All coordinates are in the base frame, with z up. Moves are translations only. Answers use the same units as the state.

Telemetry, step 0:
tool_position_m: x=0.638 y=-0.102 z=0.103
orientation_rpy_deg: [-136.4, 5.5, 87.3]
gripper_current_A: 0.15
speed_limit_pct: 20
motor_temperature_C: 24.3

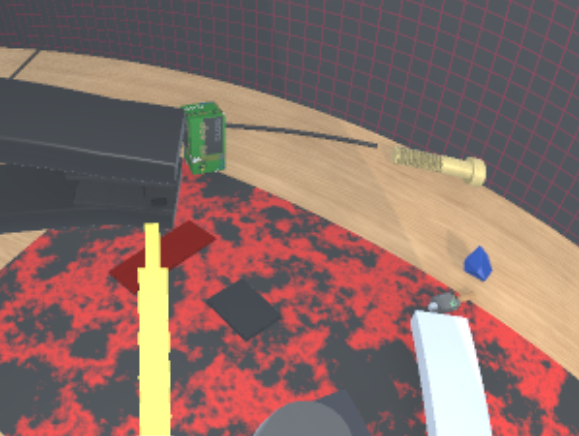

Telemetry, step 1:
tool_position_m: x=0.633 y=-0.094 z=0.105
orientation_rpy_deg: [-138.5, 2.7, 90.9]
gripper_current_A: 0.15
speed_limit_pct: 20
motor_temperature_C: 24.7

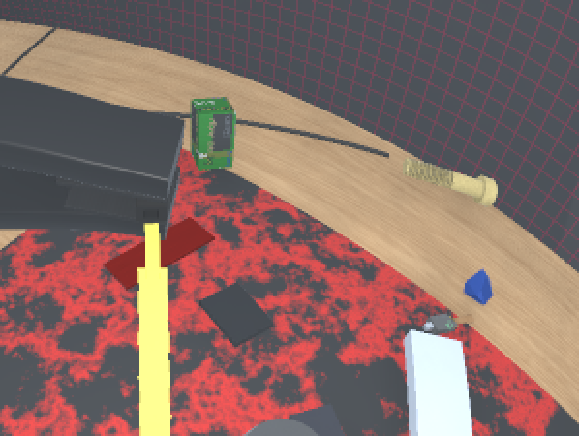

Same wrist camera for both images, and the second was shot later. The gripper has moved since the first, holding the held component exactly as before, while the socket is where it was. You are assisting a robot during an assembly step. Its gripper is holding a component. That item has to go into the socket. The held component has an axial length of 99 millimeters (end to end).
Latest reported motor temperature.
24.7 C

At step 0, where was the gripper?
x=0.638 y=-0.102 z=0.103
